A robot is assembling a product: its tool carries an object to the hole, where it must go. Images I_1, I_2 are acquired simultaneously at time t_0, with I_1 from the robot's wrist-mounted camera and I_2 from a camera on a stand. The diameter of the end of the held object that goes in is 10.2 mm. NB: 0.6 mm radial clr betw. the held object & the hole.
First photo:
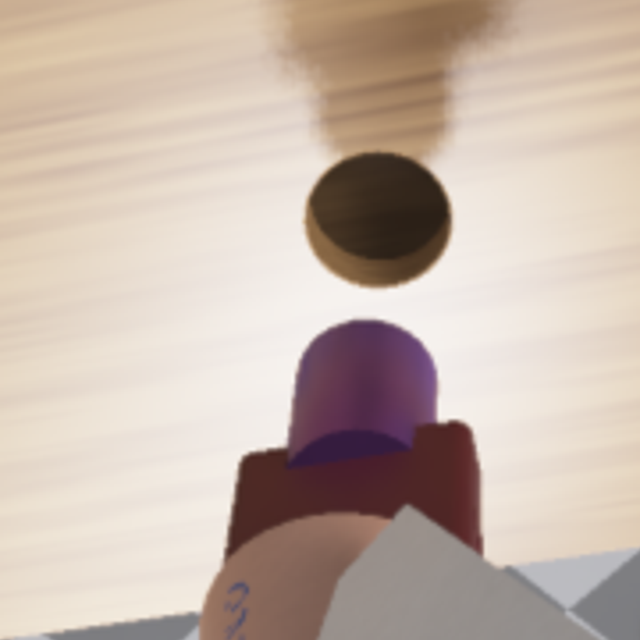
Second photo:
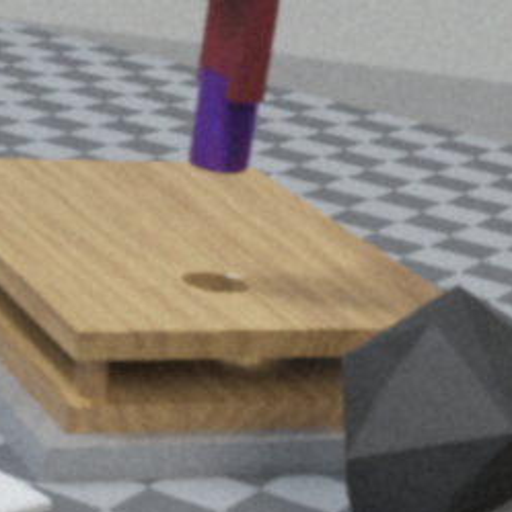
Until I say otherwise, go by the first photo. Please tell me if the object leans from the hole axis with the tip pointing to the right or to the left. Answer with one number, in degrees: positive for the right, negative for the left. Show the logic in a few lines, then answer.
Tip at (366, 378)
20 mm back along its center line: (354, 534)
If it were straight, that would be at (355, 534)
The difference has a component of 0.9 px to the left
At about 15.58 px/mm, that's 0.9 / 15.58 = 0.1 mm
Its rear end leans asin(0.1 / 20) = 0° that way
So: 0
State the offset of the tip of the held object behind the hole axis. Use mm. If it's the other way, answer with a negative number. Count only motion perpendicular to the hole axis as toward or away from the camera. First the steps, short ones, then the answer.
The first photo: tip at (366, 378), hole at (378, 221)
The second photo: tip at (217, 165), hole at (215, 282)
Let g be the gap along the axis, d the offset away from the first photo's camera, and s the offset to the right in the first photo
s ≈ 0.0 mm
In the first photo it looks 11.0 mm out along the axis: 0.43 g + 0.9 d = 11.0
In the second photo it looks 18.9 mm out along the axis: 0.96 g - 0.06 d - 0.28 s = 18.9
Solving: g = 19.9 mm, d = 2.7 mm
So: 2.7
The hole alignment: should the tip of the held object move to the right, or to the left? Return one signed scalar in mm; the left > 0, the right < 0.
0.0
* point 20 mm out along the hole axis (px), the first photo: (369, 346)
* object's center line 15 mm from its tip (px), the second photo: (231, 75)
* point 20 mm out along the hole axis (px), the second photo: (233, 166)
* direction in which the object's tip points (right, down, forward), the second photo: [-0.11, 0.89, 0.44]
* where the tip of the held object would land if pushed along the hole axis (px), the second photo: (200, 280)
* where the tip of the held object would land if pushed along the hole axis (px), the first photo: (375, 252)
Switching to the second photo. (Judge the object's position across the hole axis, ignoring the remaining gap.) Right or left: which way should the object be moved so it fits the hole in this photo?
right
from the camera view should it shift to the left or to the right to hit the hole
to the right
